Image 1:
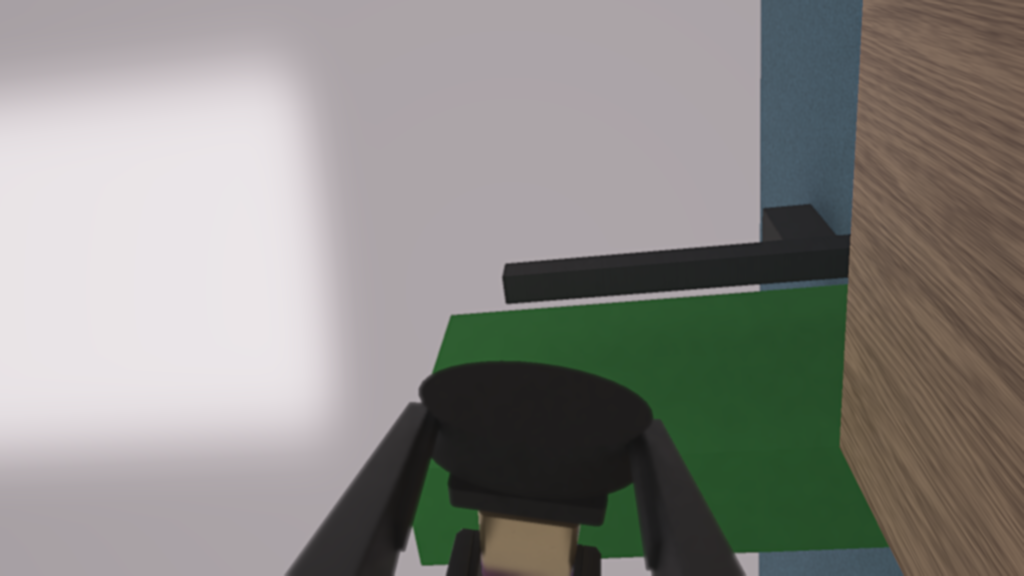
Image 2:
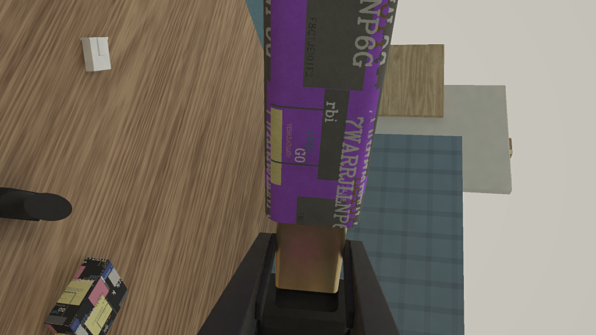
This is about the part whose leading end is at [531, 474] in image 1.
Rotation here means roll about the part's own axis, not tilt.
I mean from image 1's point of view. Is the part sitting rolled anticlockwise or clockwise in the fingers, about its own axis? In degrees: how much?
Clockwise, 4°
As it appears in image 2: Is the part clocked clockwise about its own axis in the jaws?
No
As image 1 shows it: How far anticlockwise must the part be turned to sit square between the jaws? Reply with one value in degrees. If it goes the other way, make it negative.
4
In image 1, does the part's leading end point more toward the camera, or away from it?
Away
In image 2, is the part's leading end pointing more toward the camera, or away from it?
Toward
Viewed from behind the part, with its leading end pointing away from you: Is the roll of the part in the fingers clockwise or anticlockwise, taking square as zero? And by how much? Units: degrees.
Clockwise, 4°
